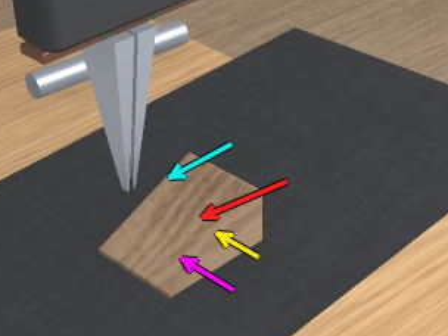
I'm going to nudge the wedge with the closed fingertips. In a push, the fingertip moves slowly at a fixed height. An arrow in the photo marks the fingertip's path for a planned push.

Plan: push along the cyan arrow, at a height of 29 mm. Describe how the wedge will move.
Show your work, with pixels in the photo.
The push goes from (230, 144) to (170, 176).
In the photo, it goes mostly left.
The center of mass is at (193, 222). Projected to the push's height, it's at (192, 197).
The push's line passes above the center of mass.
Pushing left, above the center of mass, turns it counterclockwise.
Answer: It slides, and turns counterclockwise by about 25° (seen from above).
